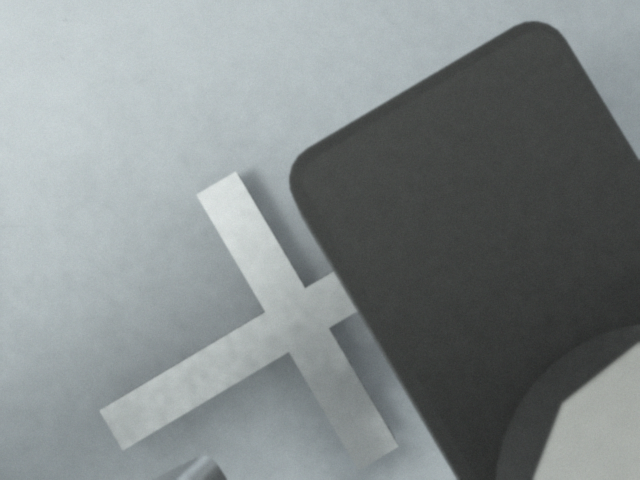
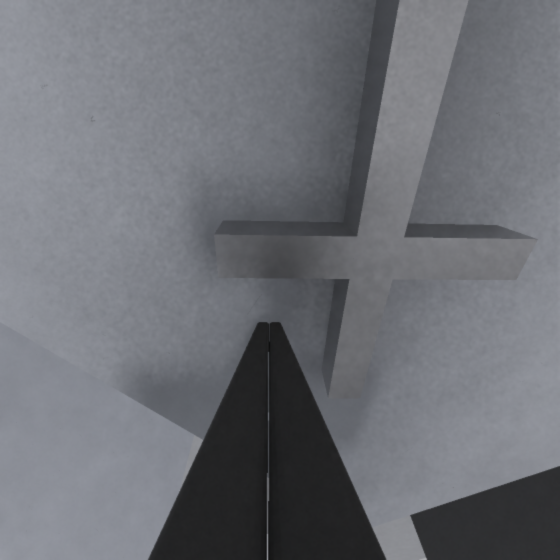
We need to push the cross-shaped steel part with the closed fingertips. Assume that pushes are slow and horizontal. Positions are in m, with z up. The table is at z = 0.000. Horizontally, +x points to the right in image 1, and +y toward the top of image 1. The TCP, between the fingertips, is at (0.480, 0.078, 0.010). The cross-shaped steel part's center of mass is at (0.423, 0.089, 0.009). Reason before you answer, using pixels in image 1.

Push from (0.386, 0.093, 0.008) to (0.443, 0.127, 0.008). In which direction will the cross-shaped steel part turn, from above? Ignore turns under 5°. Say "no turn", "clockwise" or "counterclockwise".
Center of mass: (297, 318)
Path: (197, 307) to (351, 216)
Looking along the push, its line passes 0.022 m left of the center of mass.
Pushing on the left turns it clockwise.
Answer: clockwise
